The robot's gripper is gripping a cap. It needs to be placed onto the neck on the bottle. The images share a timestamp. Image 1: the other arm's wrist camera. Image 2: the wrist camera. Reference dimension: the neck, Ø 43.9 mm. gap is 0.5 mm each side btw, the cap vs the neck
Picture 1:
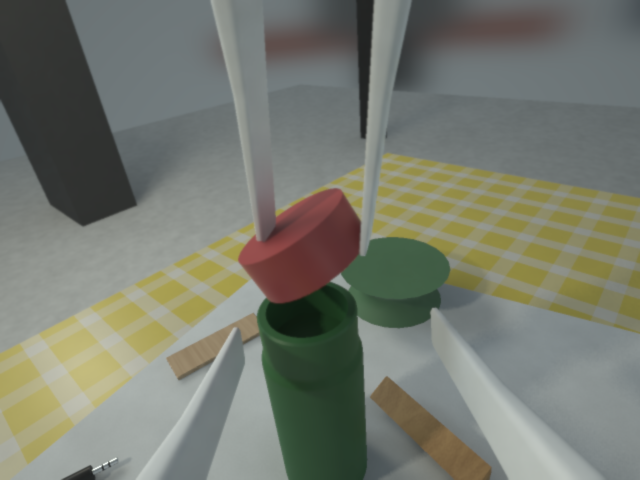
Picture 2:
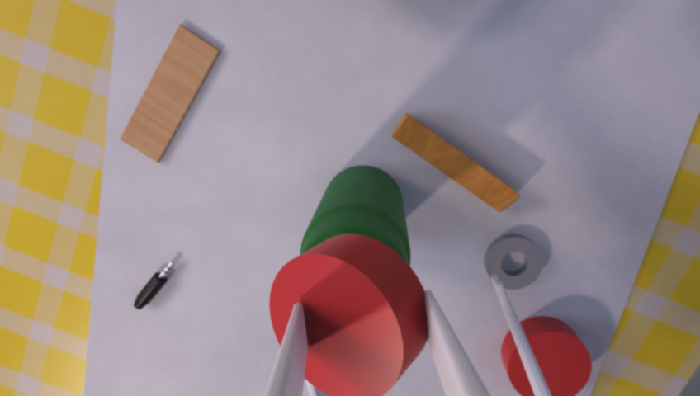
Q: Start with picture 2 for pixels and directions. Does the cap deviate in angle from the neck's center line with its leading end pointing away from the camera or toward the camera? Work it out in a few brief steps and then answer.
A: Leading end at (363, 302)
10 mm back along its center line: (347, 316)
If it were straight, that would be at (361, 317)
The difference has a component of 2.9 px away from the camera
At about 2.89 px/mm, that's 2.9 / 2.89 = 1.0 mm
Its rear end leans asin(1.0 / 10) = 6° that way, so its leading end points toward the camera
Answer: Toward
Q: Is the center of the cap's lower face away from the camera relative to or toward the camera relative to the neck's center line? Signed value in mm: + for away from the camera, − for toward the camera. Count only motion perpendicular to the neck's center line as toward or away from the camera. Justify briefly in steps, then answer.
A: Picture 2: leading end at (363, 302), neck at (351, 281)
Picture 1: leading end at (315, 261), neck at (306, 308)
Let g be the gap along the axis, d the offset away from picture 2's camera, and s the offset to the right in picture 2
s ≈ 5.1 mm
In picture 2 it looks 6.4 mm out along the axis: 0.4 g + 0.91 d - 0.03 s = 6.4
In picture 1 it looks 18.1 mm out along the axis: 0.77 g - 0.54 d - 0.34 s = 18.1
Solving: g = 23.5 mm, d = -3.2 mm
Answer: -3.2
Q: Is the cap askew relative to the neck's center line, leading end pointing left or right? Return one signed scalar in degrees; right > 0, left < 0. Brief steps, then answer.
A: Leading end at (363, 302)
10 mm back along its center line: (347, 316)
If it were straight, that would be at (361, 317)
The difference has a component of 14.9 px left
At about 3.18 px/mm, that's 14.9 / 3.18 = 4.7 mm
Its rear end leans asin(4.7 / 10) = 28° that way, so its leading end points right
Answer: 28
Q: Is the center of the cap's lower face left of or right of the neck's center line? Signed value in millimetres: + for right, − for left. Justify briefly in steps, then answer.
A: Leading end at (363, 302), neck at (351, 281)
Gap along the axis ≈ 23.5 mm
Pushed straight on, it lands at (365, 275)
Its miss has a component of 13.4 px right
Scale that way ≈ 2.65 px/mm
Offset = 13.4 / 2.65 = 5.1 mm
Answer: 5.1
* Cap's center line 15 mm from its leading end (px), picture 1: (295, 232)
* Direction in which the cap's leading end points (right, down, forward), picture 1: [0.53, 0.78, 0.33]
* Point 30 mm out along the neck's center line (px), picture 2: (345, 318)
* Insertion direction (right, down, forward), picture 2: [0.06, -0.24, 0.97]
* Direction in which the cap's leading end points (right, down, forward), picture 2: [0.53, -0.26, 0.81]
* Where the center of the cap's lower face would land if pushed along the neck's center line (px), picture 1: (320, 306)
